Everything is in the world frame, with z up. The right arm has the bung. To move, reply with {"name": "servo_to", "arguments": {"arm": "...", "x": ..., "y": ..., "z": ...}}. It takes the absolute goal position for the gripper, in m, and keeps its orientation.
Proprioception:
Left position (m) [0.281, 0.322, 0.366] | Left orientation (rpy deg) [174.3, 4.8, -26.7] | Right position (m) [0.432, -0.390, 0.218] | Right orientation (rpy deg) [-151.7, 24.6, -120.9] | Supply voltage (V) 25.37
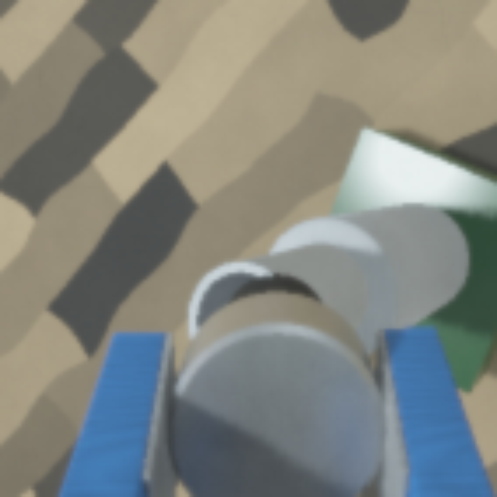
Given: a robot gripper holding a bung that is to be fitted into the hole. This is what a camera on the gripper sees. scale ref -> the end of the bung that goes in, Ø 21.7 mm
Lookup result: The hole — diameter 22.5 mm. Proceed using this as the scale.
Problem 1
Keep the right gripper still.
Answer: {"name": "servo_to", "arguments": {"arm": "right", "x": 0.432, "y": -0.390, "z": 0.218}}
